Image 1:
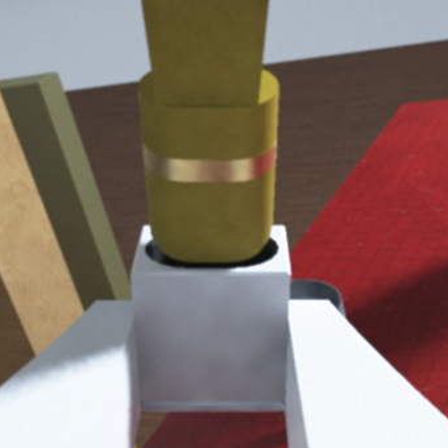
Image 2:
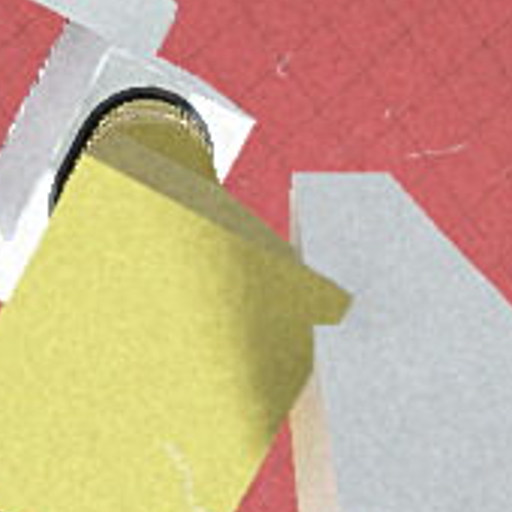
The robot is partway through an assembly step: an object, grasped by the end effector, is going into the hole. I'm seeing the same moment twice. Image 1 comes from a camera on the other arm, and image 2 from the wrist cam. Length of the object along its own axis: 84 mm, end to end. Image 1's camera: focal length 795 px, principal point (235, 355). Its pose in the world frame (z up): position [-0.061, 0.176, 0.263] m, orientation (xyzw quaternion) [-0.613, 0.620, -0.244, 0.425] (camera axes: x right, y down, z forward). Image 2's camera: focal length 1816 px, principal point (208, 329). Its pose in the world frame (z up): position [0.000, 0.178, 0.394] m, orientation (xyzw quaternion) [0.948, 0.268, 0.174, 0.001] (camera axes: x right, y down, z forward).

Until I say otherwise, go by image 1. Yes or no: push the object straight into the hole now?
No. Tilt the object's back end 12 degrees further from the camera, pivoting on its tip. Then slide it straight in.
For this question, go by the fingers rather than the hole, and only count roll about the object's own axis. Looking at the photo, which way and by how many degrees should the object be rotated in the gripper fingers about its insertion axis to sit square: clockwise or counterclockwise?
counterclockwise, 29°
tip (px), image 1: (211, 239)
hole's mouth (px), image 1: (212, 247)
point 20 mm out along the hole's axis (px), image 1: (209, 115)
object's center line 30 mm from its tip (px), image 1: (207, 43)
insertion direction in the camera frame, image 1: [0.00, 0.85, 0.53]
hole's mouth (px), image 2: (131, 182)
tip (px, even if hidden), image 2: (134, 184)
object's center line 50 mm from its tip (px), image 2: (134, 274)
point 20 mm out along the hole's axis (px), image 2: (172, 230)
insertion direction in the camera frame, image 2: [-0.23, -0.30, 0.93]
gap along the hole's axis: 1.3 mm
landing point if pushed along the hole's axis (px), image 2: (132, 181)
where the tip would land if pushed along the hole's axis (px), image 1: (211, 247)
